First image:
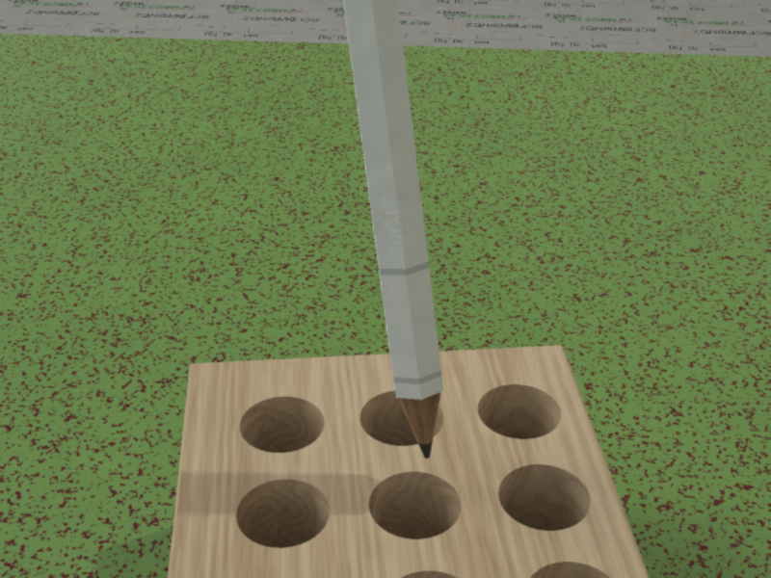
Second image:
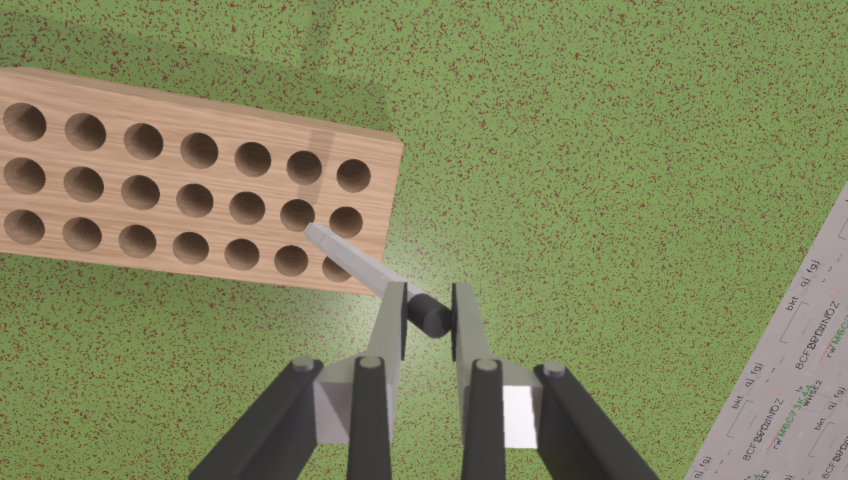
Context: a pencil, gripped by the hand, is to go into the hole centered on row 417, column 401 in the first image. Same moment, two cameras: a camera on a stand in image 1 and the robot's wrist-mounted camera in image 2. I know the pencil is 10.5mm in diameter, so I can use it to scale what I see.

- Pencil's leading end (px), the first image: (427, 457)
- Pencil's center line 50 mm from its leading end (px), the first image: (396, 212)
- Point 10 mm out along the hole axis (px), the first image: (402, 381)
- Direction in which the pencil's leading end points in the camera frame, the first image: [0.12, 0.94, 0.30]
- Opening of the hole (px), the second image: (346, 222)
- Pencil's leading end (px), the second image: (305, 225)
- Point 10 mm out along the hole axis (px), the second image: (346, 227)
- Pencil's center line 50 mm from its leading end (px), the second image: (336, 248)
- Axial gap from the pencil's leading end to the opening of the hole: 8.0 mm
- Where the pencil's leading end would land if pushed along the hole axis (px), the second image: (305, 221)
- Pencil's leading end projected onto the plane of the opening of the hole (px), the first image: (426, 486)
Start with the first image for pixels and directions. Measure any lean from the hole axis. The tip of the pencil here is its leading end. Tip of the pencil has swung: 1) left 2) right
2
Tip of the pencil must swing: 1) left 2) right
1
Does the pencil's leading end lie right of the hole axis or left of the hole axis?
Right
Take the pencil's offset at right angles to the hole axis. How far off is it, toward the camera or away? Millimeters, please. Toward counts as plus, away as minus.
+20.7 mm
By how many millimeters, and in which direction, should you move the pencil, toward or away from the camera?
20.7 mm away from the camera
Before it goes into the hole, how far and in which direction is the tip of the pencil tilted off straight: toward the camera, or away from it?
16.2° toward the camera
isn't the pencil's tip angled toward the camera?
yes
